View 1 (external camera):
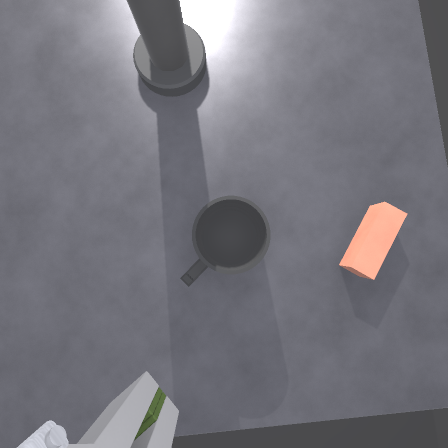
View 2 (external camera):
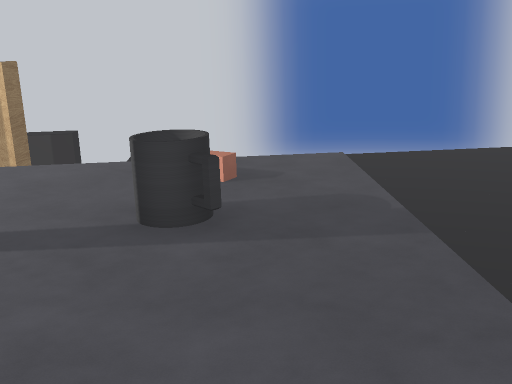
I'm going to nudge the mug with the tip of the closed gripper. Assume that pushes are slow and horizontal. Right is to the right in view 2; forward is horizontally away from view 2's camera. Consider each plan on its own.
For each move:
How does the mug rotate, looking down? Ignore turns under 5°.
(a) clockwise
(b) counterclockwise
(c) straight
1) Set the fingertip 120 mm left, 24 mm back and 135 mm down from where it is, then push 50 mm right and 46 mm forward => b
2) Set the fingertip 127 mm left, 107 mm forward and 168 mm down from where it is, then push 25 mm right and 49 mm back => b
